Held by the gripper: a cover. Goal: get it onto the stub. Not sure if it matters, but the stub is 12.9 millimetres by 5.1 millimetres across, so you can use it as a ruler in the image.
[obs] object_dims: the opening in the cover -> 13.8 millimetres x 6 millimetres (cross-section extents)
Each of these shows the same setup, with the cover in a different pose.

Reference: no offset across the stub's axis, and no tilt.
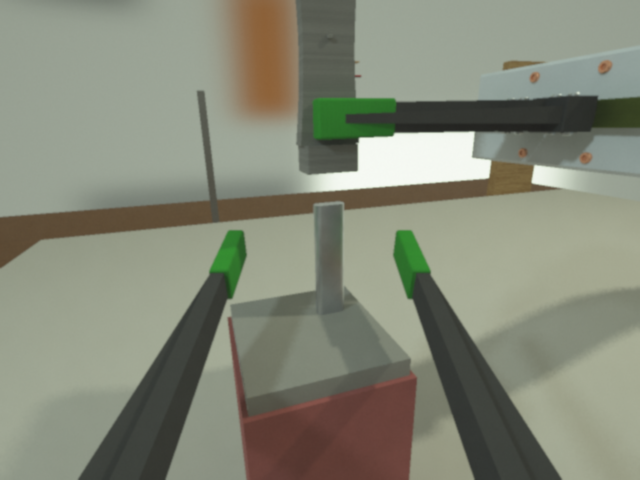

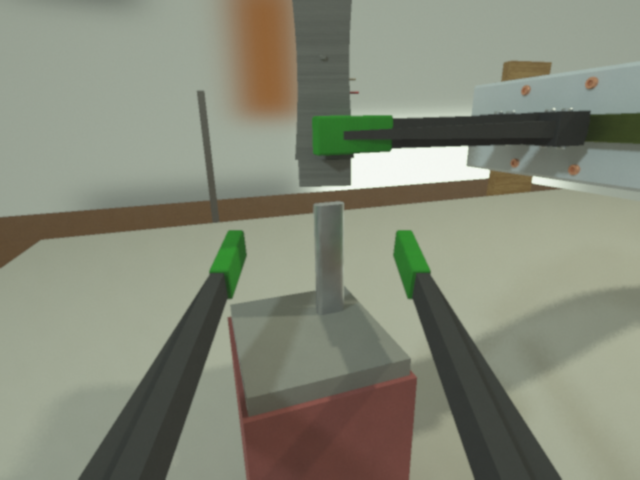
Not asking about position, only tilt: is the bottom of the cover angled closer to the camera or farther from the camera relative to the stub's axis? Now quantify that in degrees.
0 degrees
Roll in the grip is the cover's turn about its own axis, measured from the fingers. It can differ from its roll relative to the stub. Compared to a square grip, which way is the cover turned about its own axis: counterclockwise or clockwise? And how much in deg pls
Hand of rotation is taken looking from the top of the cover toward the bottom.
19 degrees clockwise
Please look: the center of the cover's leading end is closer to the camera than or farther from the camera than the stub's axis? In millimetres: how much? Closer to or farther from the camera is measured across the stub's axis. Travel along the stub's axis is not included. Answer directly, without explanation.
4.3 mm farther
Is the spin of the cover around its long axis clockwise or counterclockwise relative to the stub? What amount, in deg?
19 degrees clockwise
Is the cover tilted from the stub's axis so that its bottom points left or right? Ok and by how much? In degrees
0 degrees
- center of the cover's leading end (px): (325, 184)
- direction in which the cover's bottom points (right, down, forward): [0.02, 0.95, 0.31]

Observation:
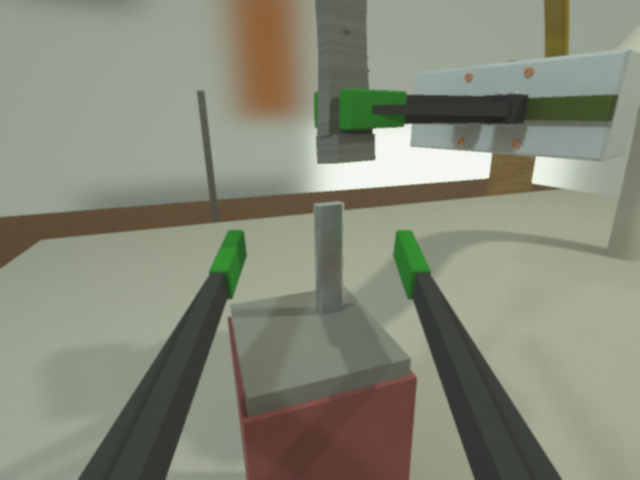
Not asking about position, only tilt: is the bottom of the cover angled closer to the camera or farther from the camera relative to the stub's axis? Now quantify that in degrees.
4 degrees closer
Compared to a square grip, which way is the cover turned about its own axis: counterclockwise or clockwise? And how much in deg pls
0 degrees
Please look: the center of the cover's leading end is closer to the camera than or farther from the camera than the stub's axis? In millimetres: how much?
2.3 mm farther
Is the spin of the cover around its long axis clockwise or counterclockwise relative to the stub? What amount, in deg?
21 degrees counterclockwise
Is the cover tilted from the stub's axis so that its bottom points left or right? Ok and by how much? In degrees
2 degrees right
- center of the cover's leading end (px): (346, 162)
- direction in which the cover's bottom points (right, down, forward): [0.05, 0.97, 0.24]

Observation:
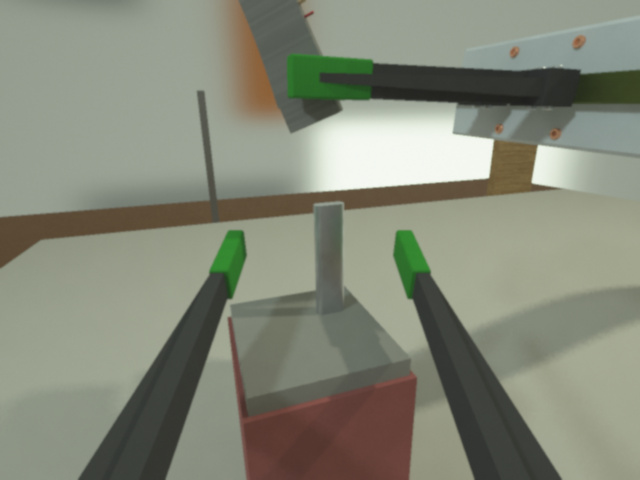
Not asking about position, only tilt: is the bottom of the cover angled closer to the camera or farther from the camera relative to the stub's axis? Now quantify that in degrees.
2 degrees farther
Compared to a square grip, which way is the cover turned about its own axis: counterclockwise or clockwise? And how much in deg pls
29 degrees clockwise
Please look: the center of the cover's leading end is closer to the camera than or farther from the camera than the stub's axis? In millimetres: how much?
7.2 mm farther
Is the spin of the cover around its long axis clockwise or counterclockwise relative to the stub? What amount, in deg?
31 degrees clockwise
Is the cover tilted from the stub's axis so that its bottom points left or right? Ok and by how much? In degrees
21 degrees right
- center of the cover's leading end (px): (317, 121)
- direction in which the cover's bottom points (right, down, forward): [0.38, 0.87, 0.32]

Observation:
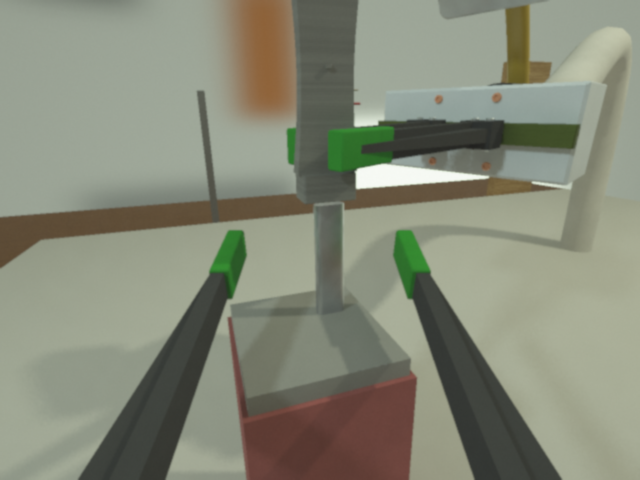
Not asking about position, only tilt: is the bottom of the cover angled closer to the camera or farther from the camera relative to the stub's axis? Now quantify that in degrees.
2 degrees farther
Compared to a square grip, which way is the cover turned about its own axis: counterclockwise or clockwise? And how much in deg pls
27 degrees clockwise
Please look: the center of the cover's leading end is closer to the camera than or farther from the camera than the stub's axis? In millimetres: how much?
4.3 mm closer
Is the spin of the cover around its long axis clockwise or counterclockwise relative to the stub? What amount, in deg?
0 degrees
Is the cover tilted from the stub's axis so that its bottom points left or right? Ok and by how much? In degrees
1 degree left
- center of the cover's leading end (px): (325, 198)
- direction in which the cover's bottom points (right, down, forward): [0.01, 0.94, 0.35]
